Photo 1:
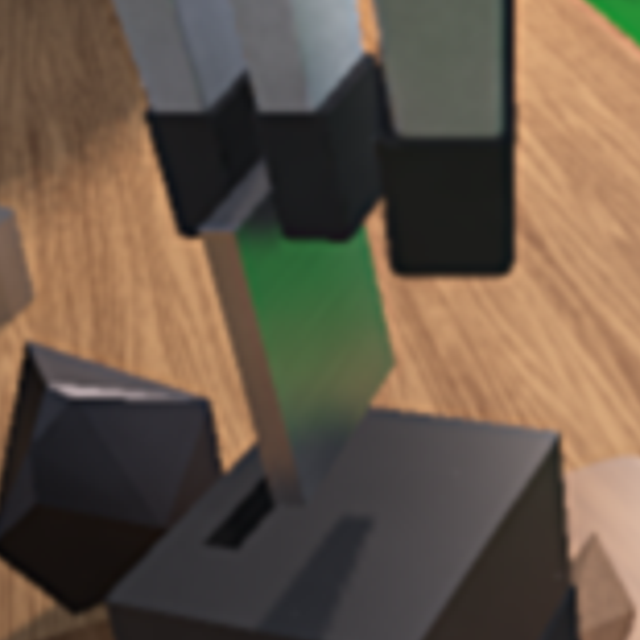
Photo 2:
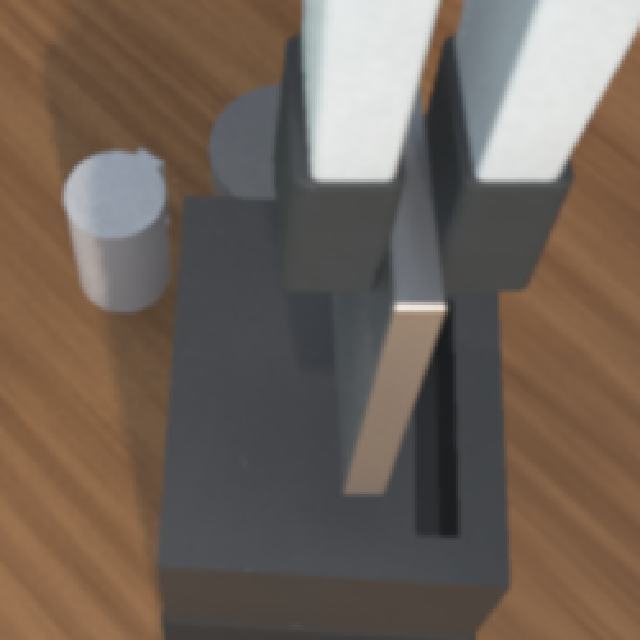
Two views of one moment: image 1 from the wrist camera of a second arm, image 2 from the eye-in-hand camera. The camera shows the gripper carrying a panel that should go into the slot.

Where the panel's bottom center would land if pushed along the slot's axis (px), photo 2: (347, 404)

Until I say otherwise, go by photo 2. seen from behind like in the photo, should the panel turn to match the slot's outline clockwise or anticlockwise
clockwise
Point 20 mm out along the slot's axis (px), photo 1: (257, 360)
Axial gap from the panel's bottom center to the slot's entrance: 10.4 mm
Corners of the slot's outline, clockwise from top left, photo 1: (315, 419), (347, 424), (236, 550), (201, 544)
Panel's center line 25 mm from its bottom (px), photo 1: (301, 277)
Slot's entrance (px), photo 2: (435, 412)
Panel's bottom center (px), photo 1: (338, 431)
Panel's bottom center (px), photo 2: (354, 372)

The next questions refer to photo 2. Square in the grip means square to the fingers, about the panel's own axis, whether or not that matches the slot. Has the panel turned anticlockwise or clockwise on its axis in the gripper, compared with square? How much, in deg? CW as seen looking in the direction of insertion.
Clockwise, 1°

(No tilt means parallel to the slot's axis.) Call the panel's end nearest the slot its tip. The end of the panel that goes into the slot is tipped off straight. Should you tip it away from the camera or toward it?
away

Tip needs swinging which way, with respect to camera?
Away from the camera.
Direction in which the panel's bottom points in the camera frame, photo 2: [0.00, 0.52, 0.86]
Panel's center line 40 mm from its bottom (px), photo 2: (403, 176)

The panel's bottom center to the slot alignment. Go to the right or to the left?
Right

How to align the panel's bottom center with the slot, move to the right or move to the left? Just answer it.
Right
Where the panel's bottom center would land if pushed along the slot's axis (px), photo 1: (347, 494)
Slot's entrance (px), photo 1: (278, 481)
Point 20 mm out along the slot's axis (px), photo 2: (460, 348)

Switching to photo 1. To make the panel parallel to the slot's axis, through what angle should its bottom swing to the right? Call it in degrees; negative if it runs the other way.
-4

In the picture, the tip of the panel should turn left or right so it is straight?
left

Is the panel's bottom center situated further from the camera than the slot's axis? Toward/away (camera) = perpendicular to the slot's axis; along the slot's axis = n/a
No

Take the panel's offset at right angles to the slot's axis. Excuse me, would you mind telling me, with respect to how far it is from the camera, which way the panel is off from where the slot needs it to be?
Too near the camera
